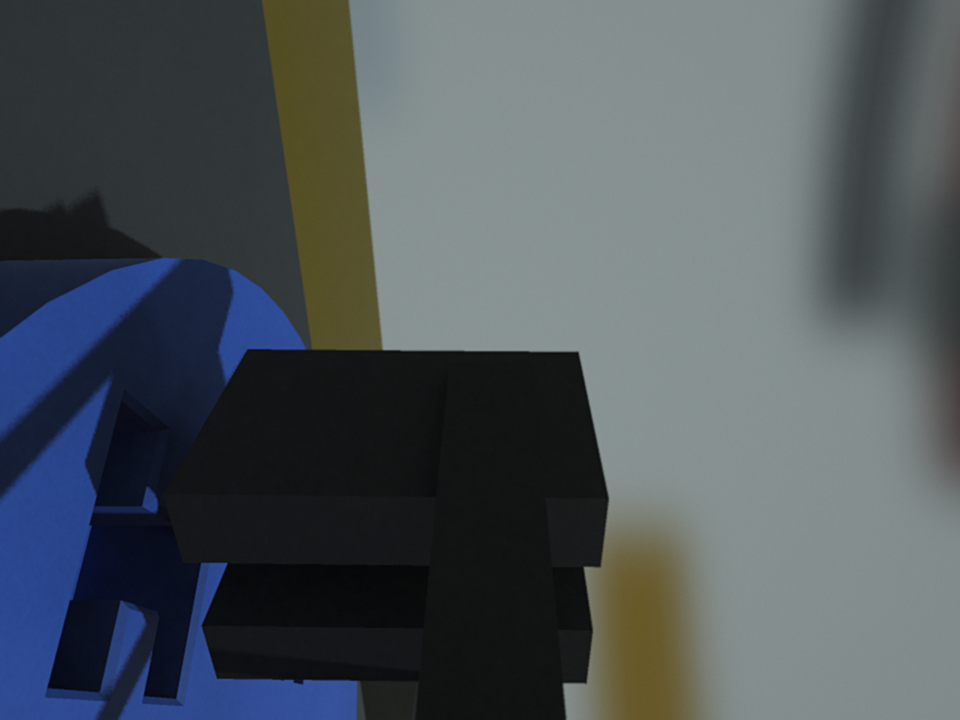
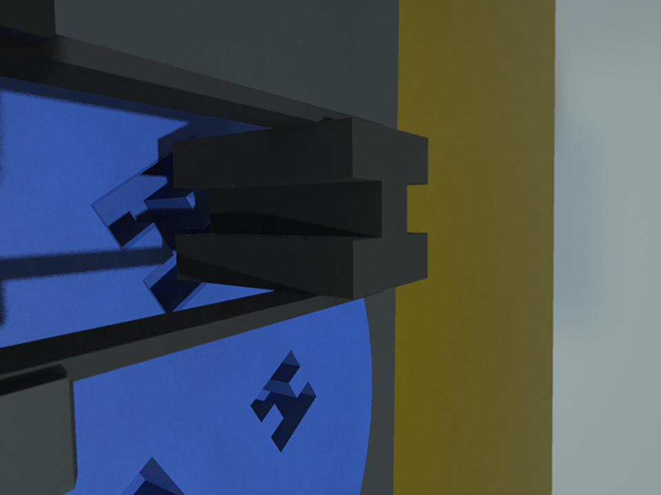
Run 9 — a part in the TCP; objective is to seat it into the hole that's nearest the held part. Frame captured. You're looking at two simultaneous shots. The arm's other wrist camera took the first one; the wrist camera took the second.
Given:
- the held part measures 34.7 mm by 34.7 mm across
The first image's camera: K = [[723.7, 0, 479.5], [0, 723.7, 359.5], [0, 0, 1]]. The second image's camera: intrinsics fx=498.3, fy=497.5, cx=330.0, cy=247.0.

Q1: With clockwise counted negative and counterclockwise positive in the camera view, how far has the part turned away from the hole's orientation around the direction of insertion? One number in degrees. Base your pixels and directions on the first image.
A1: -32°
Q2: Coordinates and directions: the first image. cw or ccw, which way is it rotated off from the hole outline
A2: cw
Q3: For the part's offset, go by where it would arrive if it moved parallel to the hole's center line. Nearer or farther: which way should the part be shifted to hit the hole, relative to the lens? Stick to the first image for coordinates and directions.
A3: Nearer
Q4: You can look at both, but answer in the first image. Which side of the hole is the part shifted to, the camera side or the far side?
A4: The far side, 3.0 mm.
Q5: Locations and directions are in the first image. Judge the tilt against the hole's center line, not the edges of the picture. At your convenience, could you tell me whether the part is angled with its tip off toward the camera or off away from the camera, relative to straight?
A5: Toward
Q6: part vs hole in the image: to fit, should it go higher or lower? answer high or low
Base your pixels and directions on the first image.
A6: low
